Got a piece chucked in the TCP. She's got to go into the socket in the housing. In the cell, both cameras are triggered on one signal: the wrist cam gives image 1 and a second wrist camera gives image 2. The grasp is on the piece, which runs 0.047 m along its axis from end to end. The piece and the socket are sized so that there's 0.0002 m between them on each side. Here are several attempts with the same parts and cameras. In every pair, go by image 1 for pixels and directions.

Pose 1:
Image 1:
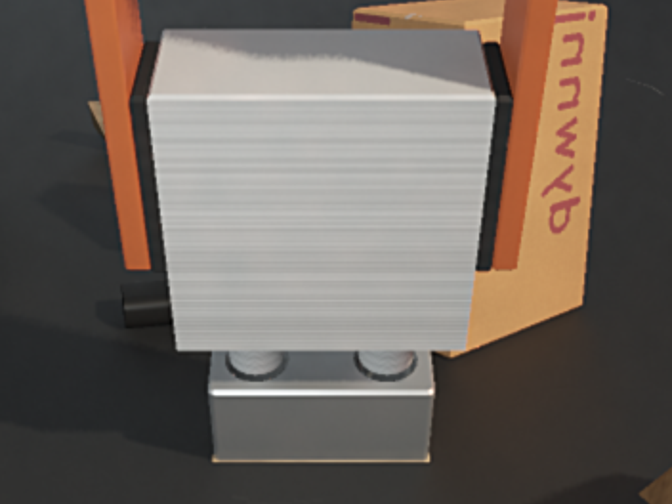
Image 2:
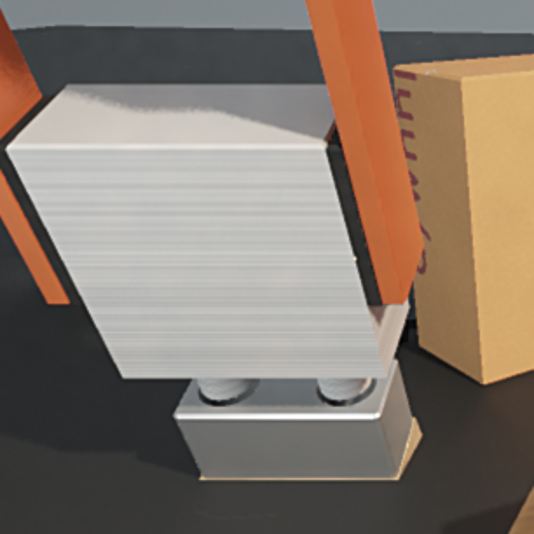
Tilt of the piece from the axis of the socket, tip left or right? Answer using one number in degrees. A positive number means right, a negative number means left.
0
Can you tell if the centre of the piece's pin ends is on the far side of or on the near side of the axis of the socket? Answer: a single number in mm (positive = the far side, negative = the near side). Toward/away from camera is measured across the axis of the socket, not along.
0.0
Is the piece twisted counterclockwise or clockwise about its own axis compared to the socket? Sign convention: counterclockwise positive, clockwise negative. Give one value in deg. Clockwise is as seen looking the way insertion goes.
0
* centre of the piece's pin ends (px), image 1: [321, 357]
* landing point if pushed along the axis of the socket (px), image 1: [321, 358]

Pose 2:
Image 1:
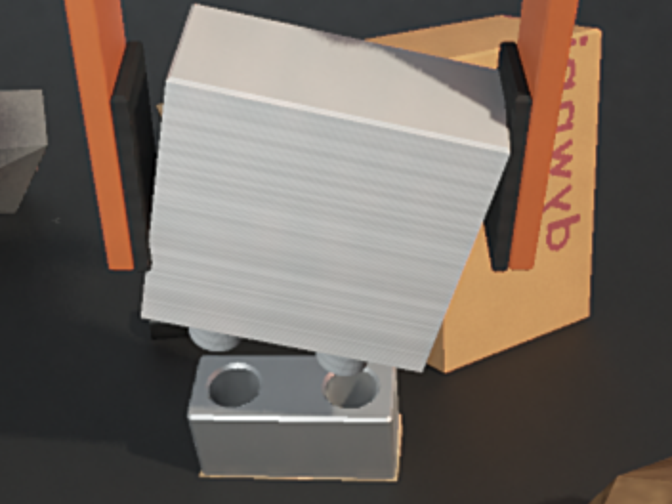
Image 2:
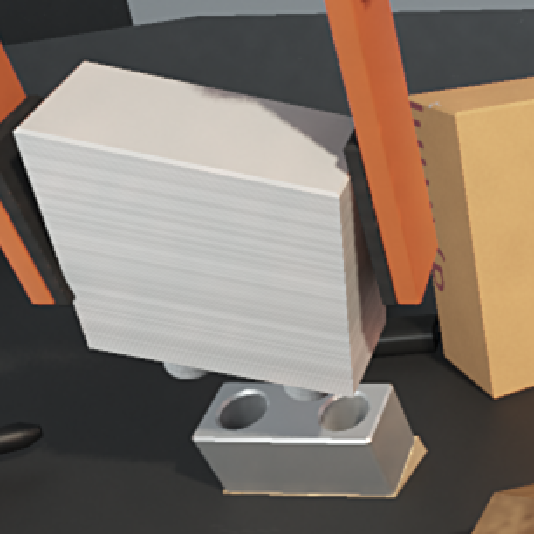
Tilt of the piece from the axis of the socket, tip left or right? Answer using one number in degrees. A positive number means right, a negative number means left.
-15
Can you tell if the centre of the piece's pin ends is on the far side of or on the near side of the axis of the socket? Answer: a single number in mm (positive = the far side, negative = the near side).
-4.2
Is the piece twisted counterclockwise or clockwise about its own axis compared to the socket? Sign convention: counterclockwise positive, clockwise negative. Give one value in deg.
0
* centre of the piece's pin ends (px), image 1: [278, 345]
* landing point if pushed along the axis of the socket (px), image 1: [289, 407]

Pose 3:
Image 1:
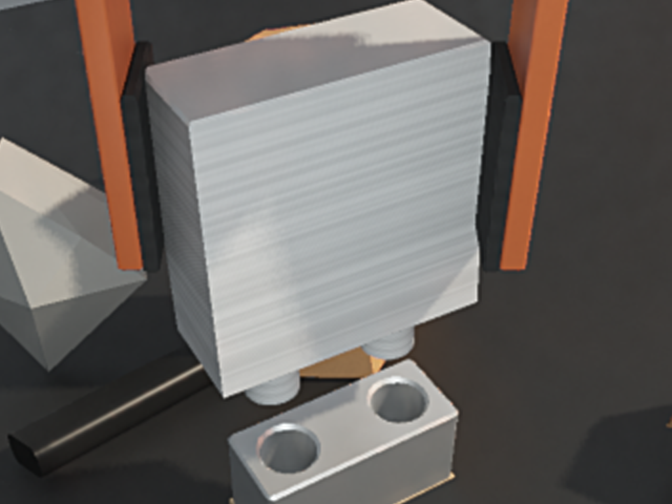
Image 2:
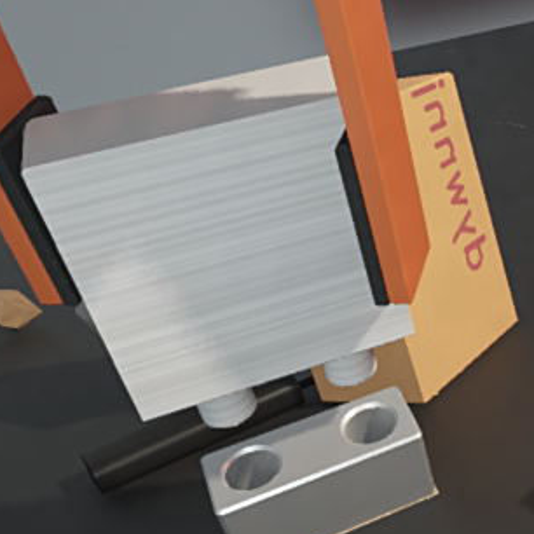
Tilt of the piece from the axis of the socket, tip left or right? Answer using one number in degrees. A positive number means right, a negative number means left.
2
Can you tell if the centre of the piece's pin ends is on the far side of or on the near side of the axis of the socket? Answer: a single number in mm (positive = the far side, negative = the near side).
3.5
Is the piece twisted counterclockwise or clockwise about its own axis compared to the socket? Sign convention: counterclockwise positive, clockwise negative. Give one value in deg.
-2
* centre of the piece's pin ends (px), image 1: [330, 366]
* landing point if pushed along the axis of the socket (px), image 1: [330, 404]

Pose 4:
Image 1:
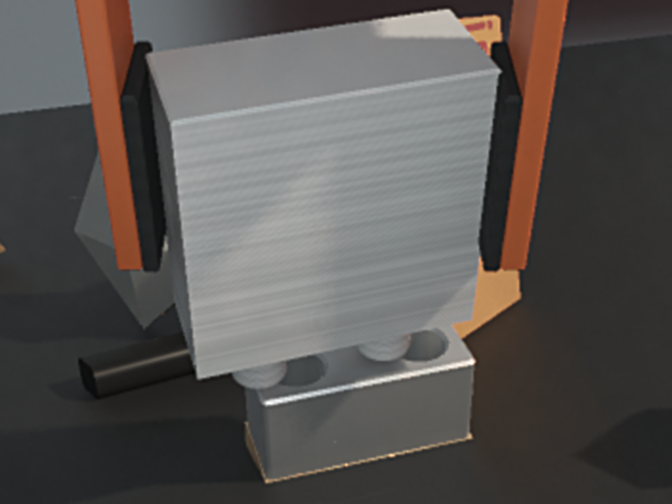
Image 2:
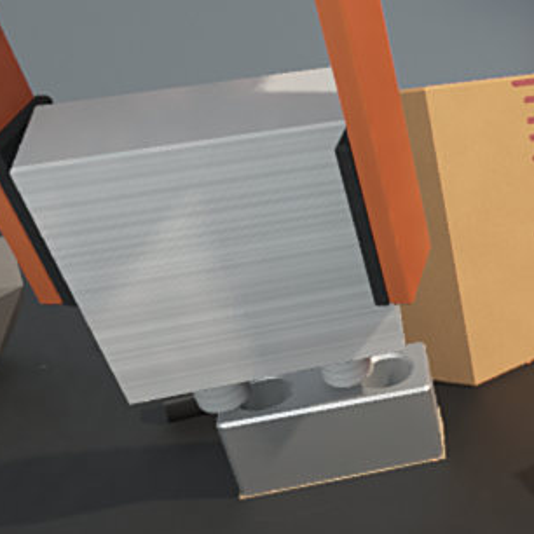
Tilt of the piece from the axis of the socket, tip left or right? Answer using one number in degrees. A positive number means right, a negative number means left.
-1
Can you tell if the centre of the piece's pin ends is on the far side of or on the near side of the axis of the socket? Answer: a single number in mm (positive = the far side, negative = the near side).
-1.7
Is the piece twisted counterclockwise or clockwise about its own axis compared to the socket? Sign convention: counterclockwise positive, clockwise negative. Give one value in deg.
1
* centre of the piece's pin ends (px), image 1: [321, 357]
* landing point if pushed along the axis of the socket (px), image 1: [321, 361]
